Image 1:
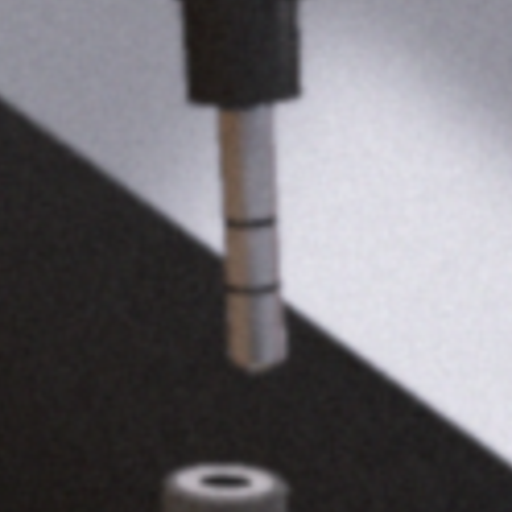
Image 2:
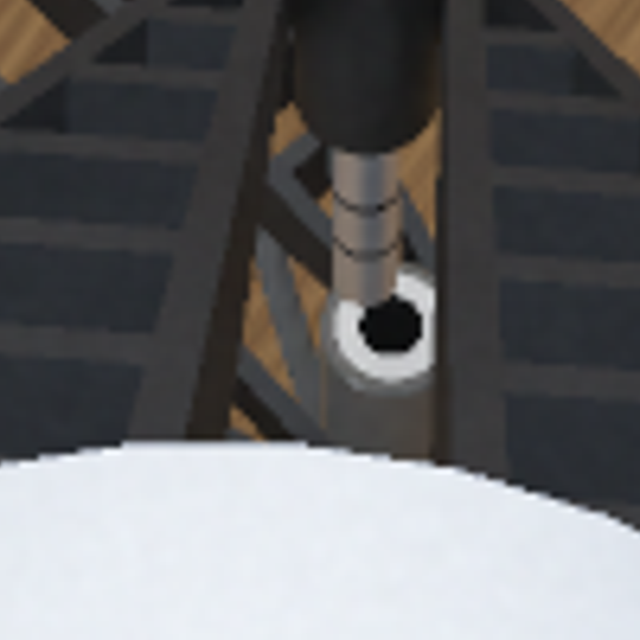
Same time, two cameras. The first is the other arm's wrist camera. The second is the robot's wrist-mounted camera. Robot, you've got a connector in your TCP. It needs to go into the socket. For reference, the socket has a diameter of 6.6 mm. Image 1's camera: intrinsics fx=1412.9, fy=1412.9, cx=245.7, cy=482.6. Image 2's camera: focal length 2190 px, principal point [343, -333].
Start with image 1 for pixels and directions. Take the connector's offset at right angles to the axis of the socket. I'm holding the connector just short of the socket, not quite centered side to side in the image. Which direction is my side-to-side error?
Rightward.

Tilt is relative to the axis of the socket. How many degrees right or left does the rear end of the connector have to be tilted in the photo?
5° right.

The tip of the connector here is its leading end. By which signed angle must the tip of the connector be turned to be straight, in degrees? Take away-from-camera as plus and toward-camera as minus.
-6°
